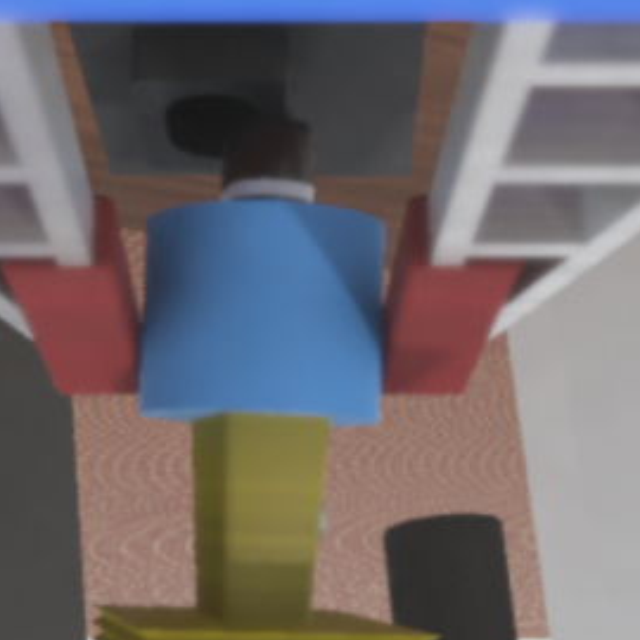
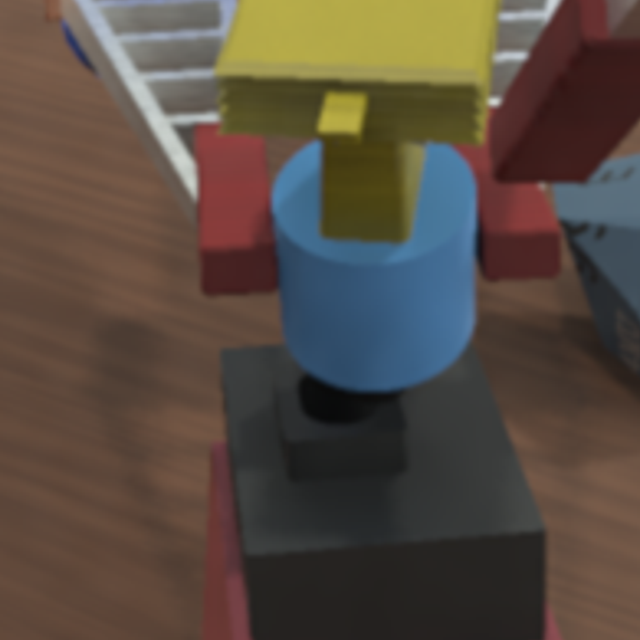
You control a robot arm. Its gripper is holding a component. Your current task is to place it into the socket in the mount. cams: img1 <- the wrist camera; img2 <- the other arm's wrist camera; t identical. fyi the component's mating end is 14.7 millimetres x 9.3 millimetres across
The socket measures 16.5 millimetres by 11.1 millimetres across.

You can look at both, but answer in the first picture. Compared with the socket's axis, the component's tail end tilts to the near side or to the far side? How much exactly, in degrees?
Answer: Far side, 13°

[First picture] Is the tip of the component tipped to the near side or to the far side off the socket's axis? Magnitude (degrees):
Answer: Near side, 13°

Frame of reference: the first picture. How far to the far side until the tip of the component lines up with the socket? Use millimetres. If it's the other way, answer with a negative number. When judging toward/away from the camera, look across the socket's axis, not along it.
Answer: 2.8

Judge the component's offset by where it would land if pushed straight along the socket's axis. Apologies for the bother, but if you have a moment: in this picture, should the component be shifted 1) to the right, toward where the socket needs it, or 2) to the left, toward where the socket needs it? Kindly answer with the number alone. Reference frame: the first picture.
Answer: 2

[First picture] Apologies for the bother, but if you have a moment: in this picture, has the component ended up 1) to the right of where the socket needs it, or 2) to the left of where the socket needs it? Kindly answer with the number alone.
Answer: 1

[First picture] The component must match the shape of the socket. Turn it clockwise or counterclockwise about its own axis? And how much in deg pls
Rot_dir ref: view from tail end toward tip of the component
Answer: Counterclockwise, 15°

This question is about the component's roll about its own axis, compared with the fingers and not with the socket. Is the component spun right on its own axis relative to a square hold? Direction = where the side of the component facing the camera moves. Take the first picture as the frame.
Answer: Yes
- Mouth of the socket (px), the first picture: [214, 127]
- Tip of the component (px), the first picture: [268, 130]
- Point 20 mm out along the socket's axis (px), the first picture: [209, 289]
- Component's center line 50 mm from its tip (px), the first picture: [252, 570]
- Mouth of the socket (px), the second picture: [337, 395]
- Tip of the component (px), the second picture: [379, 373]
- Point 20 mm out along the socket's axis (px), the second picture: [331, 270]
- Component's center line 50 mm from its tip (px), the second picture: [370, 85]
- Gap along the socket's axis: 1.6 mm
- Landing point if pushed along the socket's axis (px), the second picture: [379, 383]
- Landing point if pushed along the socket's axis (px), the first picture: [268, 118]
